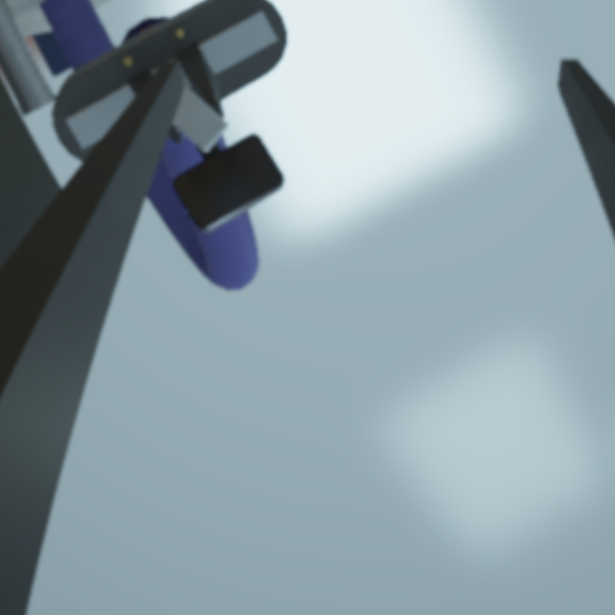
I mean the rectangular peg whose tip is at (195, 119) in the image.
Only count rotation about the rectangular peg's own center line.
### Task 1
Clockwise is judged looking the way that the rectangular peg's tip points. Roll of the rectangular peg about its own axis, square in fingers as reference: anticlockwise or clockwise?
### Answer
Clockwise
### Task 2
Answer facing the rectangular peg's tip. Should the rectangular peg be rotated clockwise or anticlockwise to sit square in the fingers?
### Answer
Clockwise
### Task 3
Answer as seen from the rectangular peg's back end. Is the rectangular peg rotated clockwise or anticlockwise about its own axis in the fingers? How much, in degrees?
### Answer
20° clockwise
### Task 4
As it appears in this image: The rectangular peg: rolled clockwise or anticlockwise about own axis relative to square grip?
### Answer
Anticlockwise
